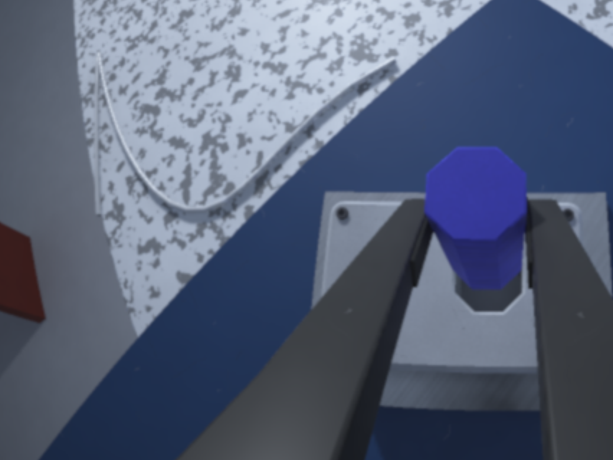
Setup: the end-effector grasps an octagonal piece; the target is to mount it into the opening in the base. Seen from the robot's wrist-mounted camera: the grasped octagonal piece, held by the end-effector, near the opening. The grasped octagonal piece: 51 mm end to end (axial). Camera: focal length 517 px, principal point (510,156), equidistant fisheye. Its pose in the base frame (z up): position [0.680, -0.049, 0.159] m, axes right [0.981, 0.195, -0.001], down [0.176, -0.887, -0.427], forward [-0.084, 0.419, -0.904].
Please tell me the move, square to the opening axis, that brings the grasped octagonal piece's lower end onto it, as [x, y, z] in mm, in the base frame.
[-0.3, -1.3, 0.0]

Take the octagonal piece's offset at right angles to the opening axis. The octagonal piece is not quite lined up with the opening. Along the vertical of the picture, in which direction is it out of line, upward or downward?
Upward

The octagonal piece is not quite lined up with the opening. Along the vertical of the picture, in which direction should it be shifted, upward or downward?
Downward

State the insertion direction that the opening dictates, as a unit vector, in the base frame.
[0.00, 0.00, -1.00]

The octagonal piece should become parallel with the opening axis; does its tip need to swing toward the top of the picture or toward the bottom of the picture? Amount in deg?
0°

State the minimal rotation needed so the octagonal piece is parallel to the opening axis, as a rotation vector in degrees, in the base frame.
[0, 0, 0]

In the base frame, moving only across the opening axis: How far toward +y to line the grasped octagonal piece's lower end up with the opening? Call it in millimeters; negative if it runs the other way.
-1.3

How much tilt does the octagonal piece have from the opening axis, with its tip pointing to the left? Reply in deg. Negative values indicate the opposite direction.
0

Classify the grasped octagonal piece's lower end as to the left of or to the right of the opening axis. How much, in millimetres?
0.6 mm right

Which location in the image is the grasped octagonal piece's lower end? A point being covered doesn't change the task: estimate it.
(486,256)

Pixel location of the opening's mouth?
(488,278)

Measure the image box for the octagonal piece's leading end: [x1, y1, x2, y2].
[453, 224, 520, 288]

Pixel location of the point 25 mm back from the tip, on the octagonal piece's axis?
(482,230)

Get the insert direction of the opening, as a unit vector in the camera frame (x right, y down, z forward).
[0.00, 0.43, 0.90]

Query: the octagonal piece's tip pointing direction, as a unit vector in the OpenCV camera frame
[0.00, 0.43, 0.90]

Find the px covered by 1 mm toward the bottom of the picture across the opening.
2.9

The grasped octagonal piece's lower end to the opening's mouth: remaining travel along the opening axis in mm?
Unclear from nearly end-on: probably 24 to 43 mm. A look from the side would help.

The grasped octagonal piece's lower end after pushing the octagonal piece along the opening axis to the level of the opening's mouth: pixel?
(490,275)
